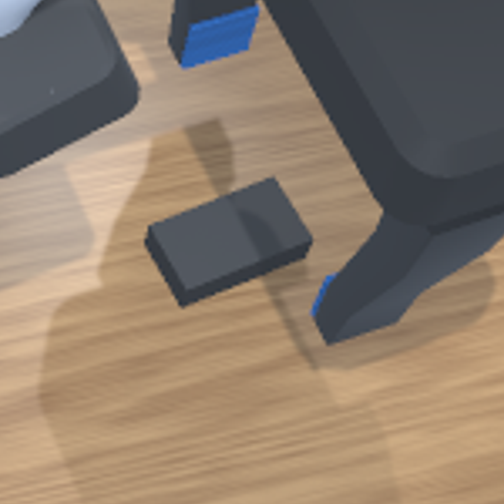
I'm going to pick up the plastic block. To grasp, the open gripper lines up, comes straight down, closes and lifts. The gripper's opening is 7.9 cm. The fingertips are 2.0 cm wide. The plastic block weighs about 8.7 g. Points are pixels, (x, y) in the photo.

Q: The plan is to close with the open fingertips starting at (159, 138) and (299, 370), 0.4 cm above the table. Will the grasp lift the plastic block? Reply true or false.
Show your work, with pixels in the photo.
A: Way in: clear.
The fingers overlap it by 0.7 cm from their tips.
Width at the pads: 2.1 cm
Once gripped, the pads press on it head-on.
Weight: about 8.7 g
Center of mass: (227, 241), 0.1 cm horizontally from the middle of where it's gripped
The pads can hold that.
Answer: true
